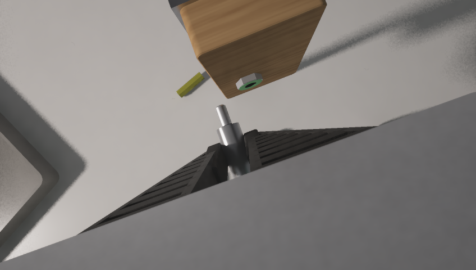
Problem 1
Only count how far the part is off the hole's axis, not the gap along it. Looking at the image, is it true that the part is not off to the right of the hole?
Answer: Yes

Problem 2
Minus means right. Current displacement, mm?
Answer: 17.8 mm

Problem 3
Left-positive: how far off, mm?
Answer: 17.8 mm
